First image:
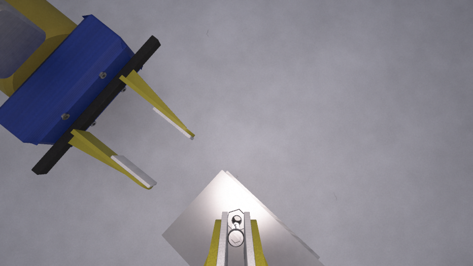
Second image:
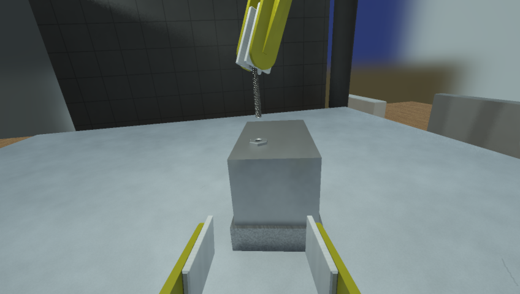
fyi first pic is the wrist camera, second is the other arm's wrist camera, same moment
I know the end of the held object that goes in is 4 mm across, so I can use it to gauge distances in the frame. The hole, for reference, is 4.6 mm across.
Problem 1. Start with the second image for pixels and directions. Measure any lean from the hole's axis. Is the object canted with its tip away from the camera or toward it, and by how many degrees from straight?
Tip toward the camera, 2°
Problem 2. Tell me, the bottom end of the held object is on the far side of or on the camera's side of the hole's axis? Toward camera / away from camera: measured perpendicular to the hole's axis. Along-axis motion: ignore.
Far side
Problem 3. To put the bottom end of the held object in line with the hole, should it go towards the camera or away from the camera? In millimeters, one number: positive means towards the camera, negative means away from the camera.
0.9
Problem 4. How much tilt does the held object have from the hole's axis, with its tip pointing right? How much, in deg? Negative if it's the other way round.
1
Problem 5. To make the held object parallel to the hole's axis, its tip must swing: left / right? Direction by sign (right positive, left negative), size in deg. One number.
-1
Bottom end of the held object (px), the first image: [235, 226]
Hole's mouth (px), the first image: [236, 220]
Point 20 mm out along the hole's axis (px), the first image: [235, 224]
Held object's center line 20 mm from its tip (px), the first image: [235, 232]
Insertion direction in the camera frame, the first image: [0.04, 0.24, 0.97]
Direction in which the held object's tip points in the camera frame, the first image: [0.00, 0.23, 0.97]
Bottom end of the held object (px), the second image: [258, 117]
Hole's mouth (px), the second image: [258, 140]
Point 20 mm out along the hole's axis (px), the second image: [256, 108]
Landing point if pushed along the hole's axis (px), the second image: [259, 139]
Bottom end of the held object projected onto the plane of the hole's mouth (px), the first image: [236, 223]
